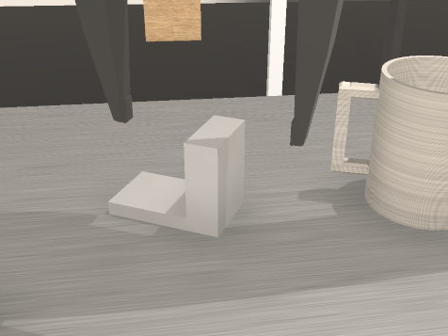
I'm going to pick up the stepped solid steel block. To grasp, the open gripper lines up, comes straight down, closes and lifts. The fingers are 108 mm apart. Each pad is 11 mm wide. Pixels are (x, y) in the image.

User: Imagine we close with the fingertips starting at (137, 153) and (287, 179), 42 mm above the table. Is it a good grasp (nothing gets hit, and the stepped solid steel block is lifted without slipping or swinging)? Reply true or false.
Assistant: true
